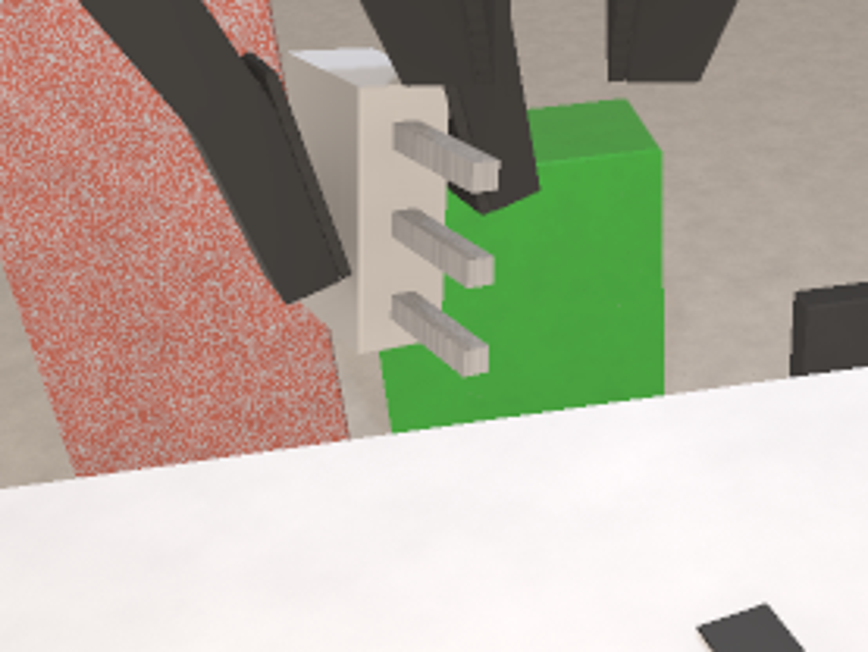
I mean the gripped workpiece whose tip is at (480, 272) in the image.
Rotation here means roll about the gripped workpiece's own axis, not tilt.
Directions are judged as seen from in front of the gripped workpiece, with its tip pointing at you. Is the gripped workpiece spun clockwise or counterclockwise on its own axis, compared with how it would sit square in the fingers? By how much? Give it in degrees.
clockwise, 19.4°
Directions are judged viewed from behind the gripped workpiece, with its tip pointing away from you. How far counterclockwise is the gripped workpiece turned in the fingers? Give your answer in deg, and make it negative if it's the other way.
19.4
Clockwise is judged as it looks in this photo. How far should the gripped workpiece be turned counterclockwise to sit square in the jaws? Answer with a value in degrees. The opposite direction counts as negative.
19.4
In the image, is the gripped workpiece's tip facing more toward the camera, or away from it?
toward
